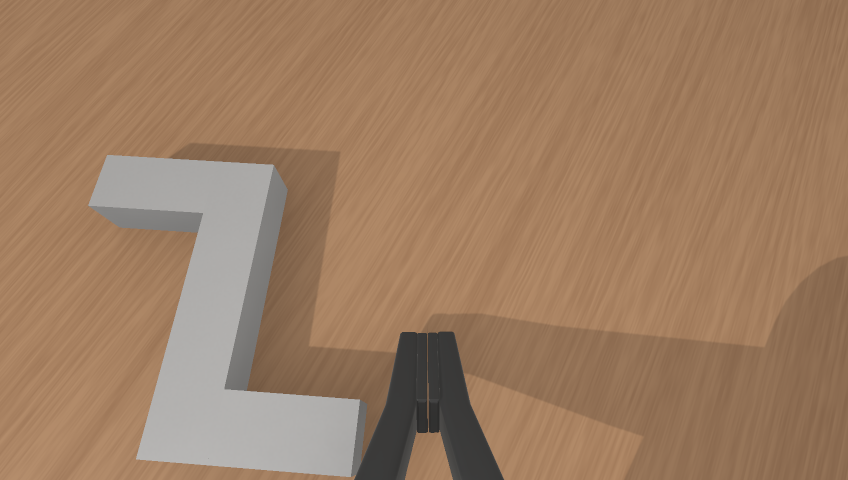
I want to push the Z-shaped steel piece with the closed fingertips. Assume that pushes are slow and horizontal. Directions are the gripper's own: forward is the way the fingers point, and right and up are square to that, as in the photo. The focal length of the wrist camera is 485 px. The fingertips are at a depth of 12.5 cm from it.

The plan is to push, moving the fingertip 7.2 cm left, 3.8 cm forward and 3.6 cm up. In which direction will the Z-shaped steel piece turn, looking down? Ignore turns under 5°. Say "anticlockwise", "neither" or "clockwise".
anticlockwise
